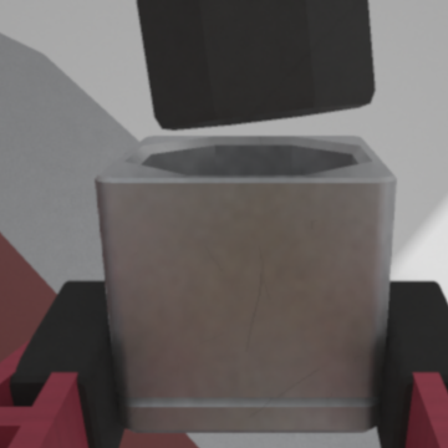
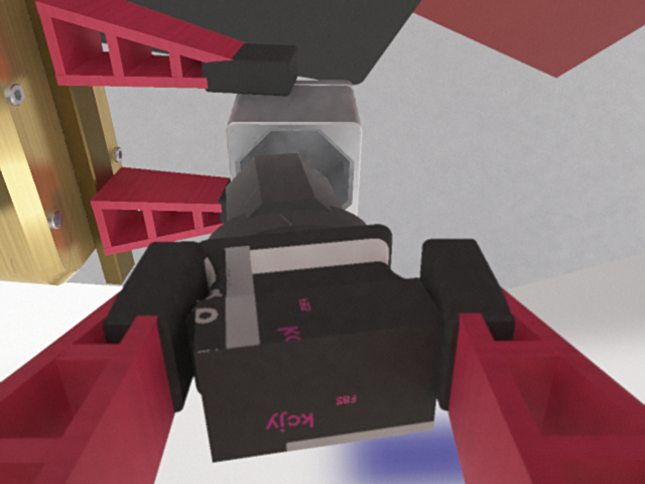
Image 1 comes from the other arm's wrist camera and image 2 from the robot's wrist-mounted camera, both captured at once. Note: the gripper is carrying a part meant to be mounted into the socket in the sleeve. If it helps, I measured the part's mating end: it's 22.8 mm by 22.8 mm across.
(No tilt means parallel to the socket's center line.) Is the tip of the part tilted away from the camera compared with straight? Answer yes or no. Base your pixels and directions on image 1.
no
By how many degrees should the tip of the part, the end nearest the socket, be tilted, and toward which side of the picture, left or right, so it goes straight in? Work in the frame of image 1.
7° to the left
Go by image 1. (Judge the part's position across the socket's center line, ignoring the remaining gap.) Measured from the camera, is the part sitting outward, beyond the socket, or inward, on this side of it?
Inward
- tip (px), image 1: (266, 117)
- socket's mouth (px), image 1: (250, 152)
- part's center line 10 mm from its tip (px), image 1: (254, 20)
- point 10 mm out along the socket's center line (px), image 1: (249, 62)
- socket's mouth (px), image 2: (295, 183)
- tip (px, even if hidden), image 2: (278, 200)
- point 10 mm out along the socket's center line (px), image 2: (294, 205)
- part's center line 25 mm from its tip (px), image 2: (291, 253)
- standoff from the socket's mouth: 4 mm
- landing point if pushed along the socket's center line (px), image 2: (278, 190)
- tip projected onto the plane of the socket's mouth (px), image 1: (266, 158)
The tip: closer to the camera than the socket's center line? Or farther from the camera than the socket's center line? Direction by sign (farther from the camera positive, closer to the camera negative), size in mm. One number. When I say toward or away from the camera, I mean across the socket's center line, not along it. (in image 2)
2
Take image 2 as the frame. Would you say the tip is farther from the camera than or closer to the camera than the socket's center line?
farther
